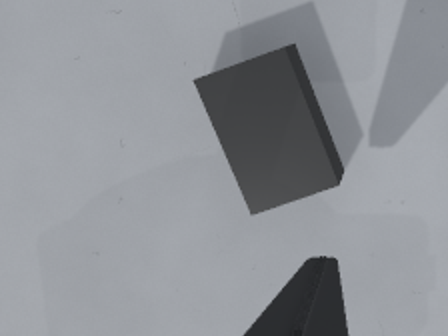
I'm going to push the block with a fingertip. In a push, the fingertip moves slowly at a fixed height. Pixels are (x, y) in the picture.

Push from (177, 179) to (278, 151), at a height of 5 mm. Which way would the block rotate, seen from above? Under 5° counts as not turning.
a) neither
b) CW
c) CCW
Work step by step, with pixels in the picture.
In the picture, it goes mostly right.
The center of mass is at (273, 128).
The push's line passes below the center of mass.
Pushing right, below the center of mass, turns it counterclockwise.
Answer: c
